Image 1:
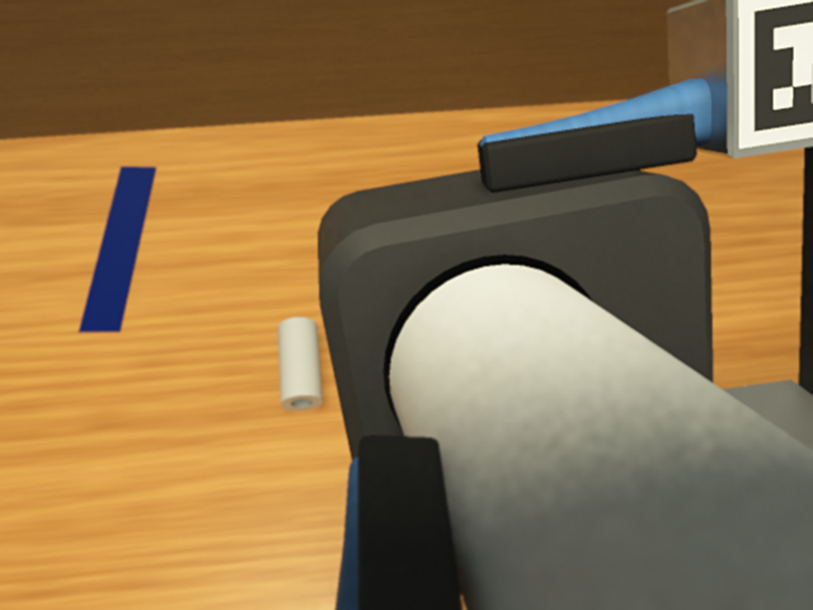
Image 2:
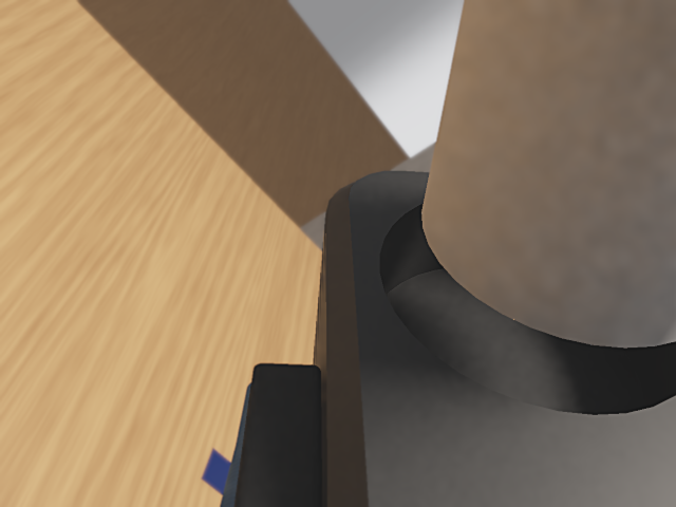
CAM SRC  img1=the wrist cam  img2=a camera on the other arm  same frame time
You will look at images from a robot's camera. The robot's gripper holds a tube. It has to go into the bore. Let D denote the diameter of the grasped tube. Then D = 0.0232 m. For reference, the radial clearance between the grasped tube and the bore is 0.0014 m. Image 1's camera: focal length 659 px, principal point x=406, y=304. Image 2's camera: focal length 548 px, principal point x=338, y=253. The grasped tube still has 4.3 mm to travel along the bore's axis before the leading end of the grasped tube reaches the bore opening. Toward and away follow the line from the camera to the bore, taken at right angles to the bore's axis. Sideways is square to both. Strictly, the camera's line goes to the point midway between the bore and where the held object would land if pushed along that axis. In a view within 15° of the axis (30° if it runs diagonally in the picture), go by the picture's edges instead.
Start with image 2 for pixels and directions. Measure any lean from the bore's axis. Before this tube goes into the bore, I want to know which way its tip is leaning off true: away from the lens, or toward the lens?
Away from the lens
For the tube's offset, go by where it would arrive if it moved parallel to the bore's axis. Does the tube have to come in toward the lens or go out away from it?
in
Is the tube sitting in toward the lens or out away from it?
out
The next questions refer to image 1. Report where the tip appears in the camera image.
x=497, y=370
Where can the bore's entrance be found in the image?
x=497, y=367
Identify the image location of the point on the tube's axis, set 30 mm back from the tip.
x=640, y=555
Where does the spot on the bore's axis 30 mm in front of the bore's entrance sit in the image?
x=609, y=524
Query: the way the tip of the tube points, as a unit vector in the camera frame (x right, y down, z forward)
[-0.18, -0.30, 0.94]
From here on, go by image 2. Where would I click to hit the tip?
x=566, y=232
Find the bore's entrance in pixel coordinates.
x=534, y=279
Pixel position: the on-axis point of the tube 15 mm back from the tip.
x=646, y=46
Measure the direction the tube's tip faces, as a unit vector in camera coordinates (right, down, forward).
[-0.06, 0.74, 0.67]
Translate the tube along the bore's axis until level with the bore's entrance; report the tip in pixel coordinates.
x=548, y=272
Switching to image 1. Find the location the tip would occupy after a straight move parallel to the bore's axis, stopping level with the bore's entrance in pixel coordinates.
x=487, y=356
